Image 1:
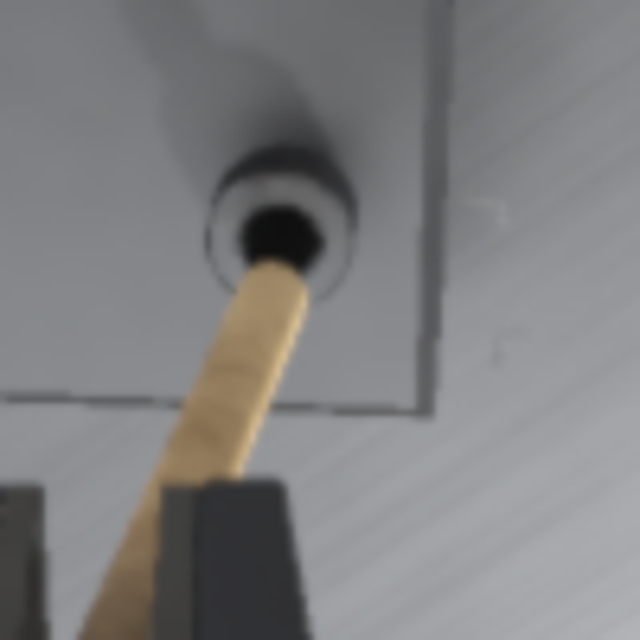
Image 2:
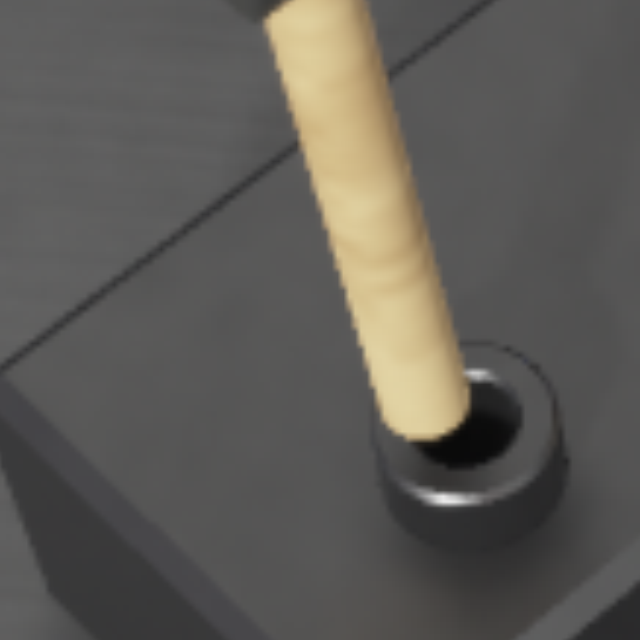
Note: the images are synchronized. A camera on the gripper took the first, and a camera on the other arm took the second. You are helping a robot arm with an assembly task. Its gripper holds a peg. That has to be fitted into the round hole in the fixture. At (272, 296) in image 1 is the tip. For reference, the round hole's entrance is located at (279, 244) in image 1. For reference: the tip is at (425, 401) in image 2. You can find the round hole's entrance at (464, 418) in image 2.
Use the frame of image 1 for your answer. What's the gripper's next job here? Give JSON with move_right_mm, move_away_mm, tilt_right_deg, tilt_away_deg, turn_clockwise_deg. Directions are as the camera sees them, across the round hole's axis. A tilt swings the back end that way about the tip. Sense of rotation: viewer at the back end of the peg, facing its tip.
{"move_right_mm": -0.3, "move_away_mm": -2.1, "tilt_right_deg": 5, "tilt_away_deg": -1, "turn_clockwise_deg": 0}
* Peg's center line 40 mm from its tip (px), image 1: (150, 580)
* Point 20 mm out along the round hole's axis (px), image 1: (254, 367)
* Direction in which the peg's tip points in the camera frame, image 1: [0.17, -0.42, 0.89]
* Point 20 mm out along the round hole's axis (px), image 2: (424, 215)
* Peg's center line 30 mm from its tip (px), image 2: (324, 41)
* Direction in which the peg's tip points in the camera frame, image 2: [0.05, 0.55, 0.84]
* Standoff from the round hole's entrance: 4 mm
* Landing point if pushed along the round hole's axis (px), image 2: (433, 441)
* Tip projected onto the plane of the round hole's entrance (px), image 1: (277, 272)
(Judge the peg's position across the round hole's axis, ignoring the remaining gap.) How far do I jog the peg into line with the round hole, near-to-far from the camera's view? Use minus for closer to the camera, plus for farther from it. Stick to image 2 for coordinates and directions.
+1 mm
